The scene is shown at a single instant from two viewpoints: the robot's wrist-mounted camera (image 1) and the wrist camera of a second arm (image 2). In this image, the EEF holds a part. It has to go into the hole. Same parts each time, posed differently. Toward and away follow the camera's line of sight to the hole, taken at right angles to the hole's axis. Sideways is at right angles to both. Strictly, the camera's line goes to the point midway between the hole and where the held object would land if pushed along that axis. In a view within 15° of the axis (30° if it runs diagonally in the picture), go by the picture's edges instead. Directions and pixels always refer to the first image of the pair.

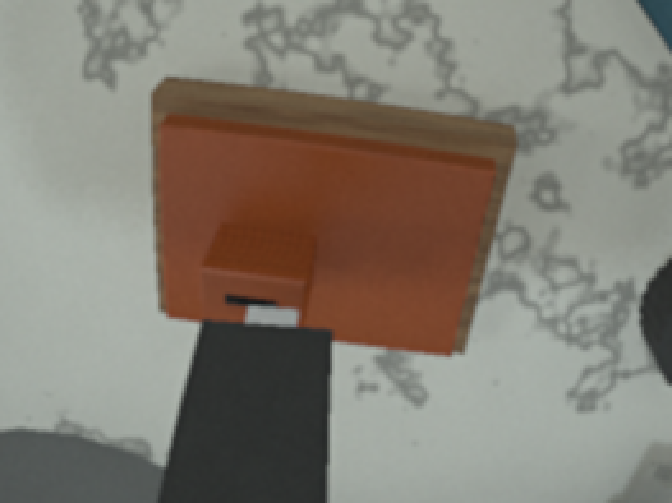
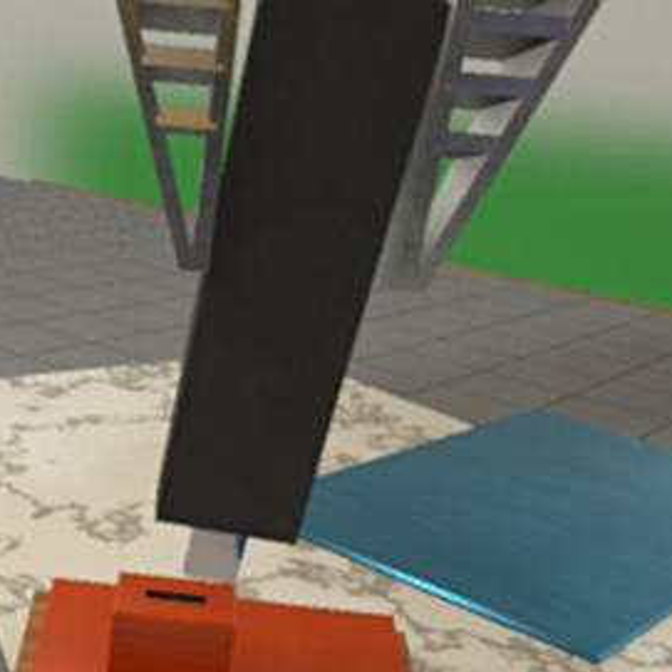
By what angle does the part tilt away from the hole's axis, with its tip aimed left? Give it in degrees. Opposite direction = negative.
+4
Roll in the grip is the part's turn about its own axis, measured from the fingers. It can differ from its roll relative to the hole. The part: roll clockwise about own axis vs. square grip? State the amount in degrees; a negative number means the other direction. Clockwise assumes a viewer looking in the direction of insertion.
0
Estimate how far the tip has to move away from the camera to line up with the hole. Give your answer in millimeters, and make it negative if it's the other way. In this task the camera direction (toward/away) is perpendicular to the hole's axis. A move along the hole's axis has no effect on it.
+2
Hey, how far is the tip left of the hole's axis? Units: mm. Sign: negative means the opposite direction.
-3

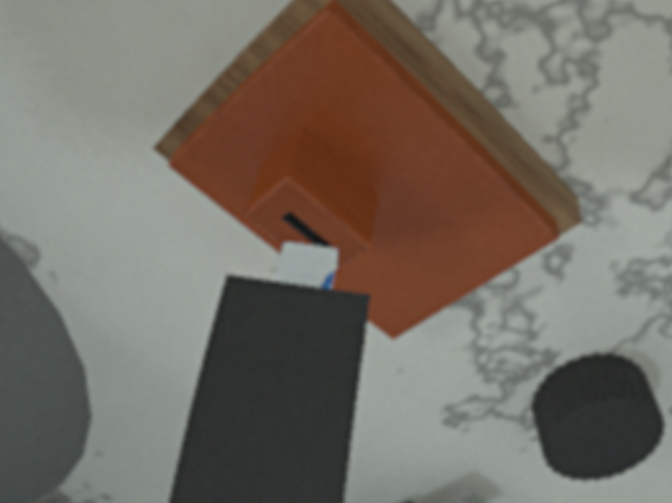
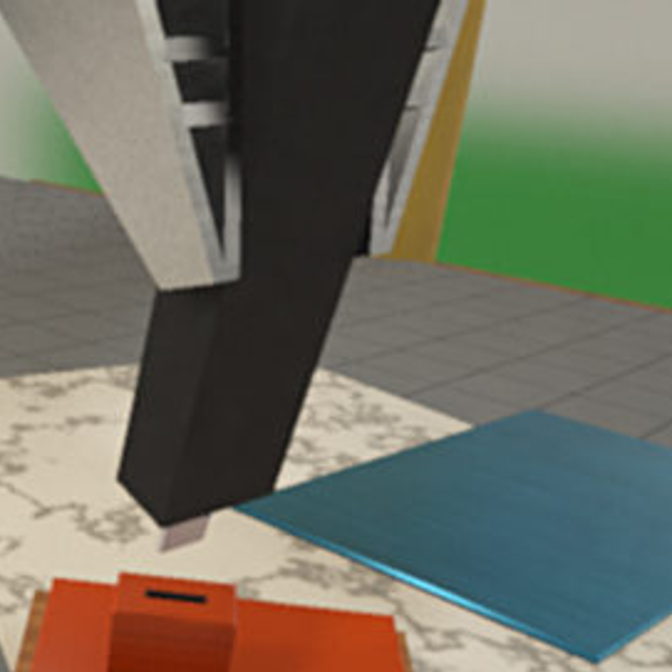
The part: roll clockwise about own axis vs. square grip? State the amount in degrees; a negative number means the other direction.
0
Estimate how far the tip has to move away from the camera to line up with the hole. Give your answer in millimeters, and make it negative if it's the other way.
+3
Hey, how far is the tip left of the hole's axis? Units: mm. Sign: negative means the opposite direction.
-1
